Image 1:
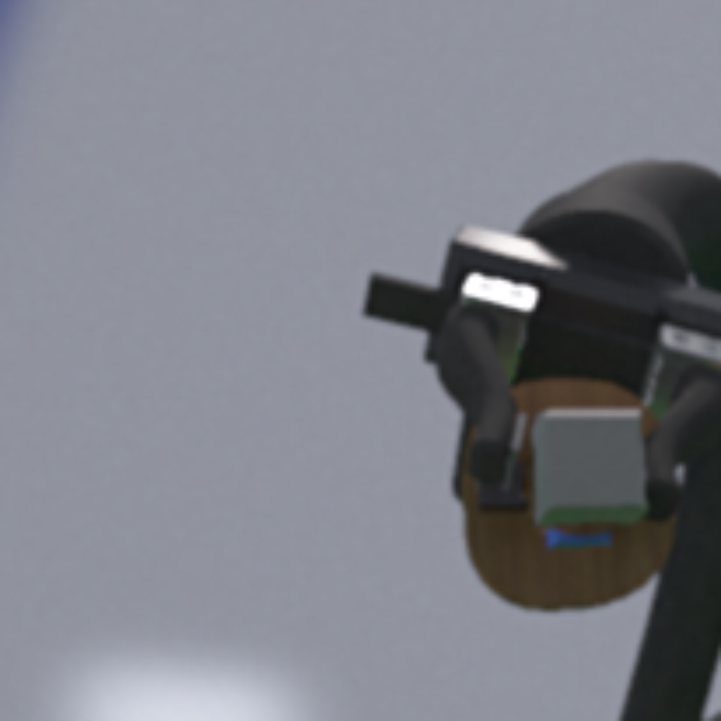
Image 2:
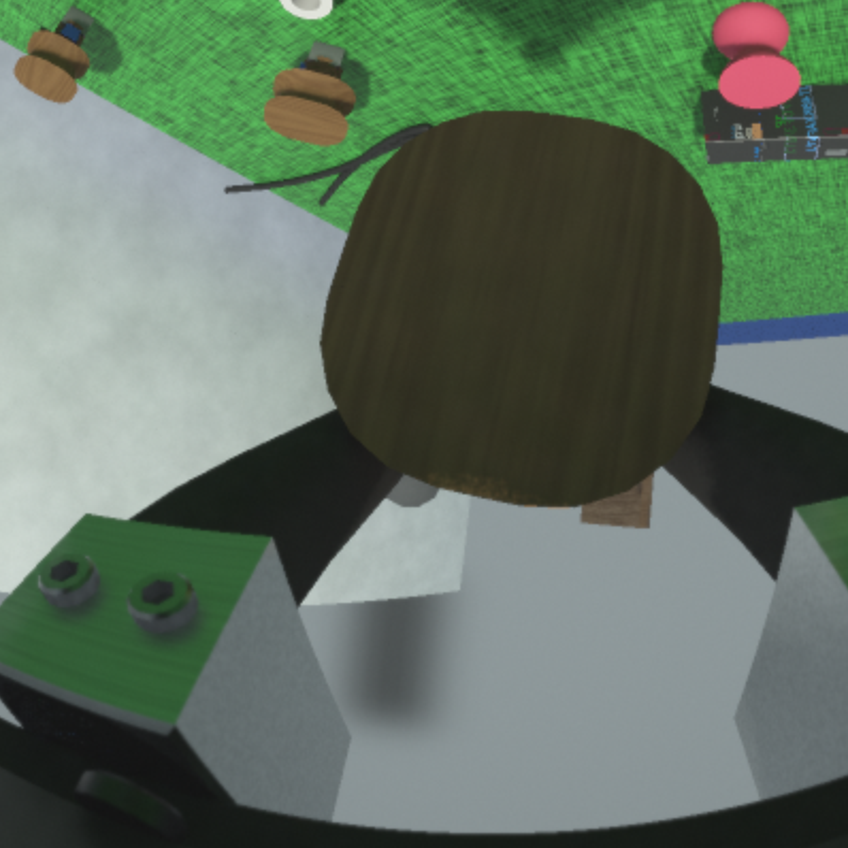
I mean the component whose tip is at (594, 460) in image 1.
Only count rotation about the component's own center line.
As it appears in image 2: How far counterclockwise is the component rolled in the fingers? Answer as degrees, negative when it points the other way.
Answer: -15

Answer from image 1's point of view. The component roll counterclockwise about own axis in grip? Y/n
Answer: yes

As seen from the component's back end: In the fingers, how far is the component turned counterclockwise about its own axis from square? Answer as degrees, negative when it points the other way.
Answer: -15
